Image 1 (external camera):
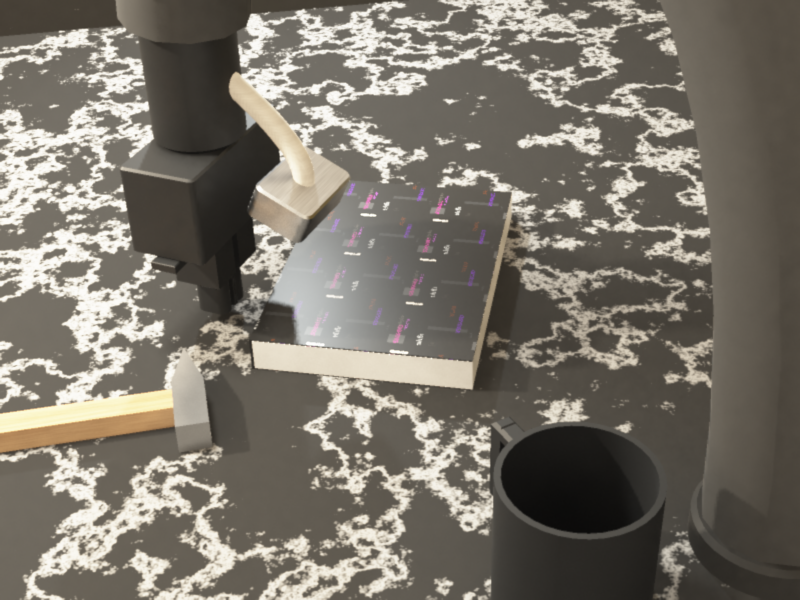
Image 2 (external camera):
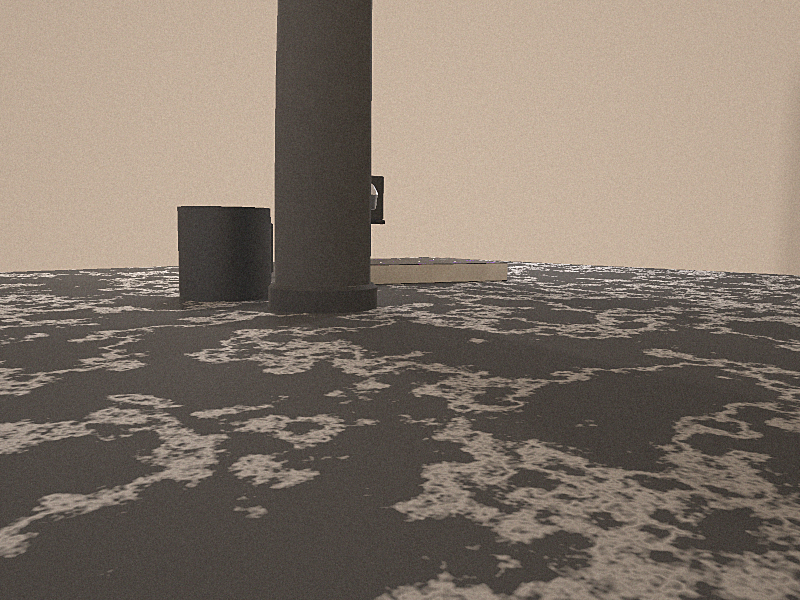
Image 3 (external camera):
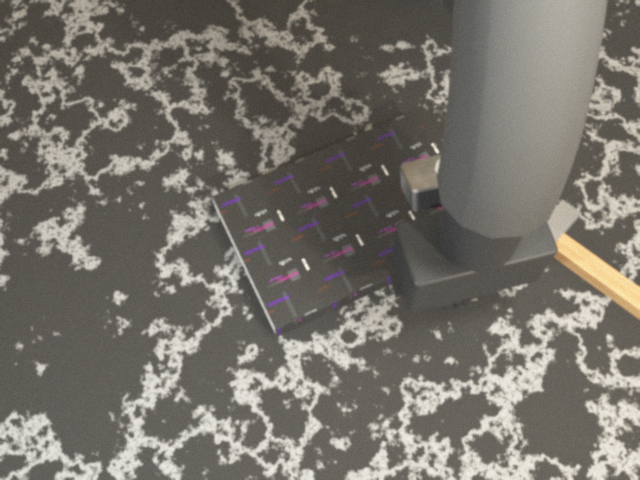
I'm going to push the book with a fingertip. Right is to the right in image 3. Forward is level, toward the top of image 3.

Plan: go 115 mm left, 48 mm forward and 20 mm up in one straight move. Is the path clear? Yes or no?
No
